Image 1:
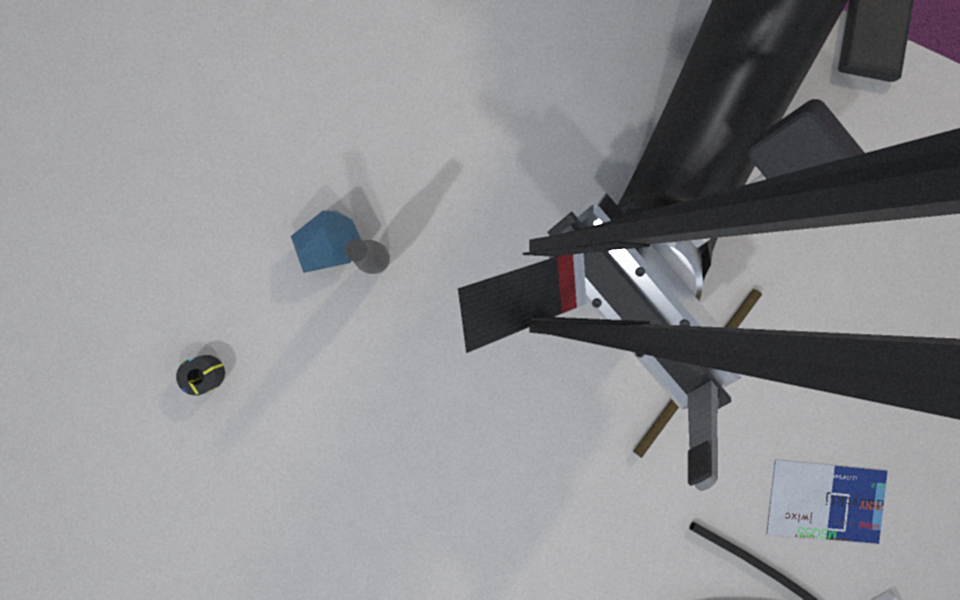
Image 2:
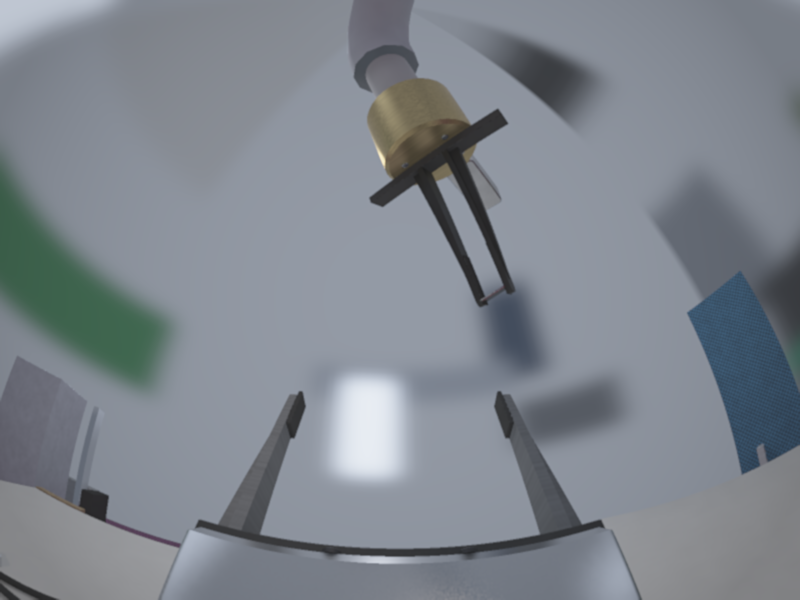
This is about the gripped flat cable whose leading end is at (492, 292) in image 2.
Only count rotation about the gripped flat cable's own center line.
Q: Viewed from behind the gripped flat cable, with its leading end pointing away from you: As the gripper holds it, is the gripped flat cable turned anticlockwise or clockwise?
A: Clockwise
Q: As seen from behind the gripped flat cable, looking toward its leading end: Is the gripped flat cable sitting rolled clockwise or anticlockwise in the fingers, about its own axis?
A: Clockwise
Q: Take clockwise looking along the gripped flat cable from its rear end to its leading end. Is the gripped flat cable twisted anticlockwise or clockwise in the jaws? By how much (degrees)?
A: Clockwise, 8°
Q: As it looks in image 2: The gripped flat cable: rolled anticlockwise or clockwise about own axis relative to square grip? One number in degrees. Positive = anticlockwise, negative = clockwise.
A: 8
